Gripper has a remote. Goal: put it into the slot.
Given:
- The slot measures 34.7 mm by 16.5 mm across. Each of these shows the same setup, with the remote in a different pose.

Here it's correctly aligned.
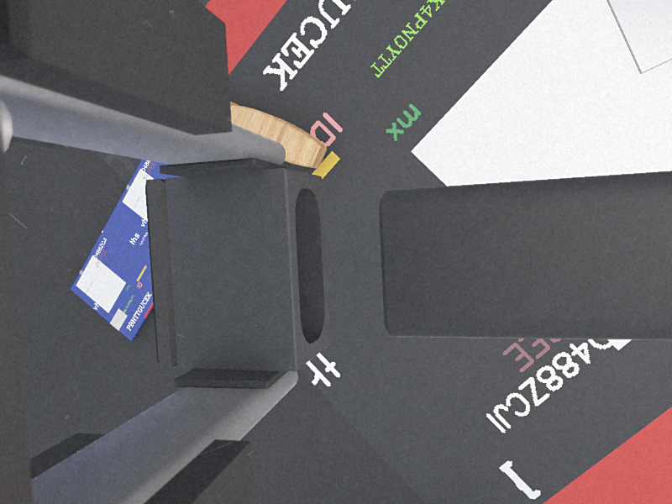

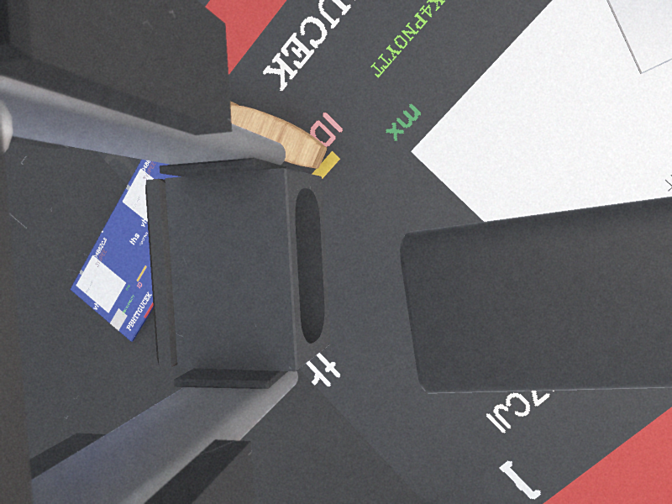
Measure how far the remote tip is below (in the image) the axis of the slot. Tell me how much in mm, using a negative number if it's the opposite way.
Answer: 10
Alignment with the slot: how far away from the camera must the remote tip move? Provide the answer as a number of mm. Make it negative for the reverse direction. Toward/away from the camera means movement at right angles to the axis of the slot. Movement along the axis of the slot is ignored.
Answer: 9
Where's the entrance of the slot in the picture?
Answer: x=310, y=265
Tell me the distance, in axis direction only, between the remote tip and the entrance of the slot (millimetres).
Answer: 25 mm

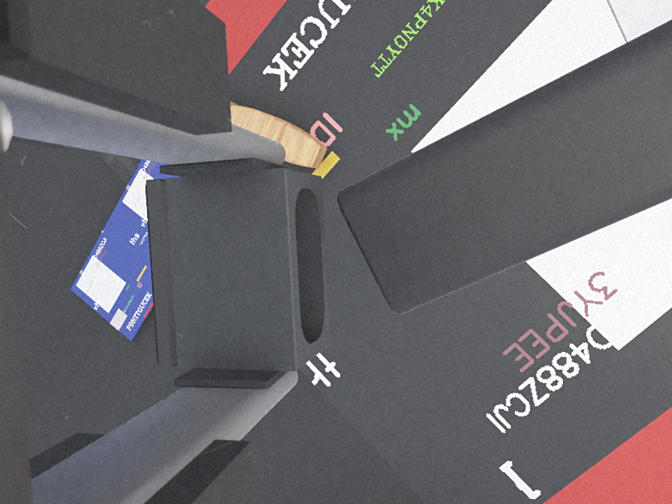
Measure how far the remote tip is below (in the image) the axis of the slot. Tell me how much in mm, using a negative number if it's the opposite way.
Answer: -2
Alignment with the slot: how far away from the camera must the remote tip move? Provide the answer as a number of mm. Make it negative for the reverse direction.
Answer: -5
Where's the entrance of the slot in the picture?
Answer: x=310, y=265
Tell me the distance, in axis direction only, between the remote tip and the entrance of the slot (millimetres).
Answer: 12 mm

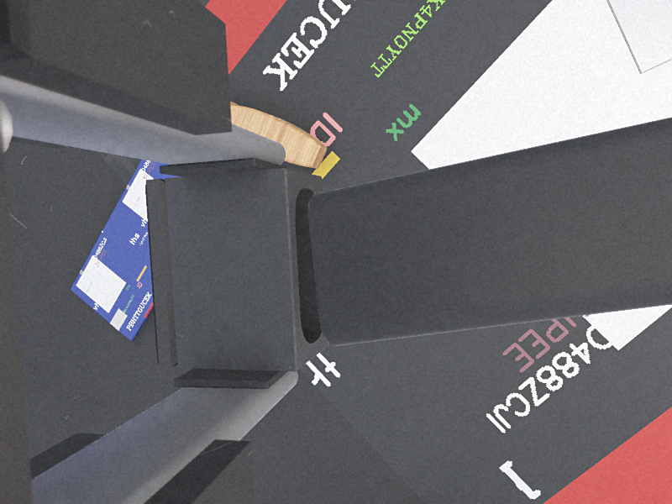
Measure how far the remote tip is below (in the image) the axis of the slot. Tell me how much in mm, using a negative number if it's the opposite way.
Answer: 1
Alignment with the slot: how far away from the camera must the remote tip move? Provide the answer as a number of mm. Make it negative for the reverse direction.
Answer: 9
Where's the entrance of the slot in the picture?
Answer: x=310, y=265
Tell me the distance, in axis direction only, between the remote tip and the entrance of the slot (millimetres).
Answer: 6 mm

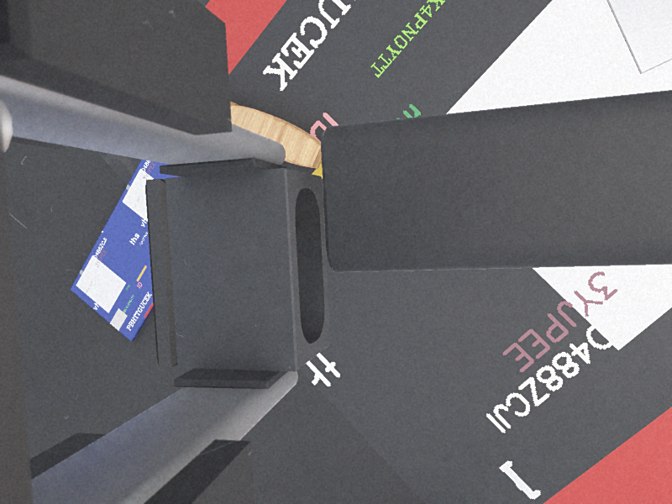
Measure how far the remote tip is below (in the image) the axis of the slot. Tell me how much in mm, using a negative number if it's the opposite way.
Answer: -14
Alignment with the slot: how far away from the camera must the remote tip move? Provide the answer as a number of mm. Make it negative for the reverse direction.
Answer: 2
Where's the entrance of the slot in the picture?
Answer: x=310, y=265
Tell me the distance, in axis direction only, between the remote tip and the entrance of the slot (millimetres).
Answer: 6 mm

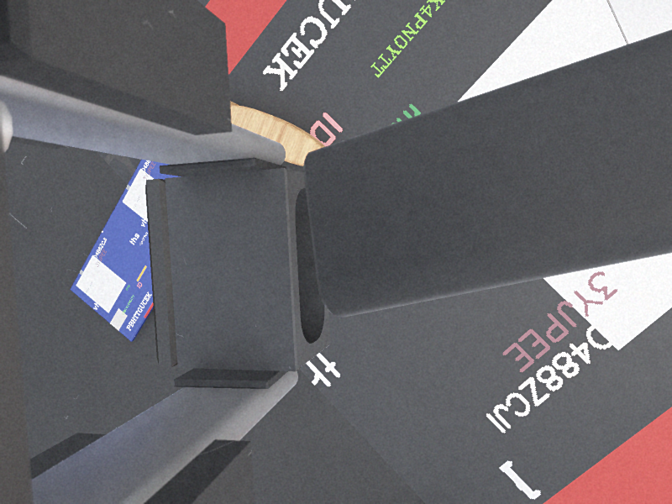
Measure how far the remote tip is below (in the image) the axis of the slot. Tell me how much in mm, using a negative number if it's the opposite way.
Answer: -6
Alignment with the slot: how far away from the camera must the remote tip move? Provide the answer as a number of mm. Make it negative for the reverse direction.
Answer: 20
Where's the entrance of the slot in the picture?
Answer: x=310, y=265
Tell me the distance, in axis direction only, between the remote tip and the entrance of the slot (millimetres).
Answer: 10 mm

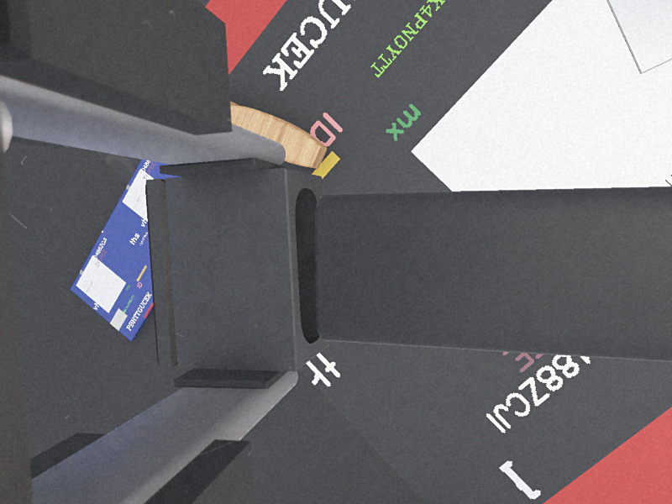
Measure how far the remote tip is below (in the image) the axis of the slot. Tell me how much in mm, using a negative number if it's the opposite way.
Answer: 0
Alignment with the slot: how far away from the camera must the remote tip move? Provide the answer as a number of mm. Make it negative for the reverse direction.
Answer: 4
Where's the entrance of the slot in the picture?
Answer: x=310, y=265
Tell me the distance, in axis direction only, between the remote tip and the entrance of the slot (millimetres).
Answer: 4 mm
